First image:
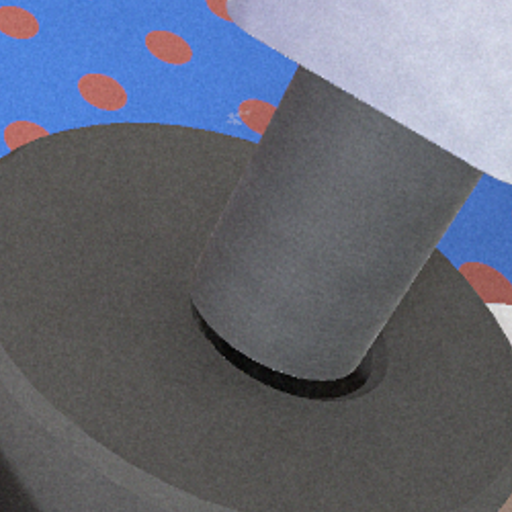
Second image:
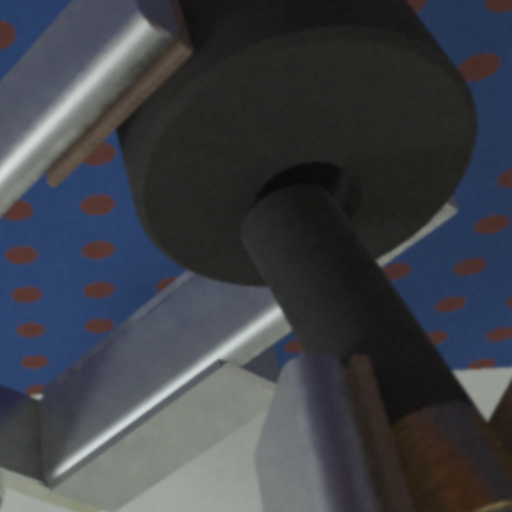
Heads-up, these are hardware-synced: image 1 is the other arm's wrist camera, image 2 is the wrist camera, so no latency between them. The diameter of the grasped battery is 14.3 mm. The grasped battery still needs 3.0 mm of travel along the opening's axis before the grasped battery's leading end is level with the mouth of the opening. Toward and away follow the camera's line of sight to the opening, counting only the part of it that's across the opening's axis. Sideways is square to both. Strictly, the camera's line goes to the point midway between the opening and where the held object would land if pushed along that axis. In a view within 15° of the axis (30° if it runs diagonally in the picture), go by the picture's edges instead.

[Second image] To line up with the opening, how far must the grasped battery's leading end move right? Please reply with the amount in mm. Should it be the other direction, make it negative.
+3
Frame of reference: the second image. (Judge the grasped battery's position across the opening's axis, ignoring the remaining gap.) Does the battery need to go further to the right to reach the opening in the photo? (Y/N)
Y
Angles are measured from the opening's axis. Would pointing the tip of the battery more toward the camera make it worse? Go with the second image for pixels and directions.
Yes
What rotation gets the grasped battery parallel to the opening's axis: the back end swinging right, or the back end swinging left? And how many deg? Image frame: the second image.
left, 7°
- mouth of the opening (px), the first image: (286, 322)
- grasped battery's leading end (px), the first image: (270, 317)
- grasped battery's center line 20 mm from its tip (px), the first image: (377, 135)
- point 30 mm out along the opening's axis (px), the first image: (416, 57)
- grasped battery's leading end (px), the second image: (286, 218)
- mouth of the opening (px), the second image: (306, 203)
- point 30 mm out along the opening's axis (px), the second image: (379, 367)
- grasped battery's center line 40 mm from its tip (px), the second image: (435, 458)
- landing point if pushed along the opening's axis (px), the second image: (280, 204)
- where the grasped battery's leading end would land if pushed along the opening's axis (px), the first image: (259, 340)
